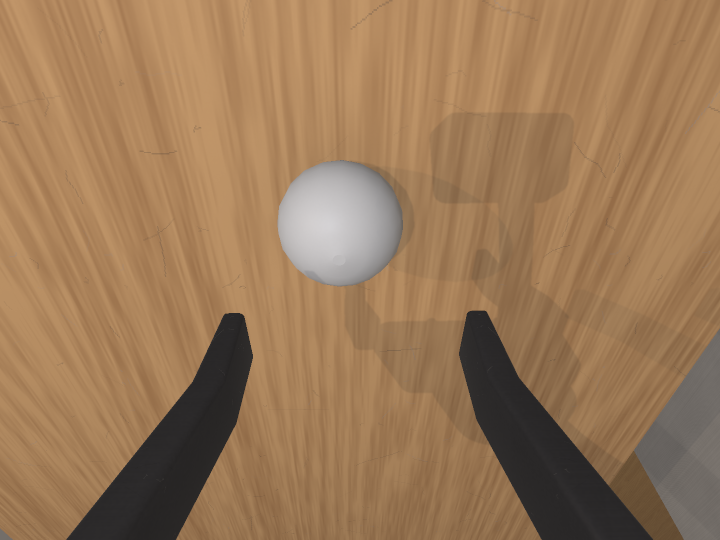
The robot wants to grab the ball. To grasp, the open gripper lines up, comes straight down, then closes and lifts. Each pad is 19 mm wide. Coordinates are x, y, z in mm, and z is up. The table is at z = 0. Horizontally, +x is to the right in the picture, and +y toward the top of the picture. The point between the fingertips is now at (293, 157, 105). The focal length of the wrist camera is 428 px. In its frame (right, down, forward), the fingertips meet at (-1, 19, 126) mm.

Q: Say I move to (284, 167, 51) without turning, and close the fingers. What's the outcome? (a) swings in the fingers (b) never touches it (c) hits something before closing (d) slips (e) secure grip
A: d

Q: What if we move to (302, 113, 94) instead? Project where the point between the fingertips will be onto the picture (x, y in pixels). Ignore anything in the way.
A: (382, 398)

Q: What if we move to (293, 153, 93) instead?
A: (355, 317)
